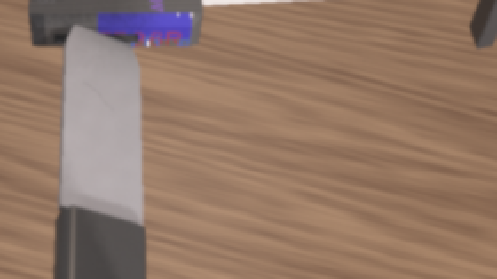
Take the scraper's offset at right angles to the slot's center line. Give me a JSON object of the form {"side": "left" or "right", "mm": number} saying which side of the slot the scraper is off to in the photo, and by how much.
{"side": "right", "mm": 1.7}
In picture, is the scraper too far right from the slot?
Yes
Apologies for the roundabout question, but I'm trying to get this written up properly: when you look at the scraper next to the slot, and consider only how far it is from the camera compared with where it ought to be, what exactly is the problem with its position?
It's too close to the camera
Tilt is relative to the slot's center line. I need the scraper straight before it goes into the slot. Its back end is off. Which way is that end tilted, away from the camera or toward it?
Toward the camera.
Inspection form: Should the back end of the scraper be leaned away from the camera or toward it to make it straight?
The back end should be leaned 9° away from the camera.
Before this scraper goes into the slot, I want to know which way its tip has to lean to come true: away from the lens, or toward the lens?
Toward the lens
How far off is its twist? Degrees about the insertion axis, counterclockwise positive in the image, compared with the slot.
-24
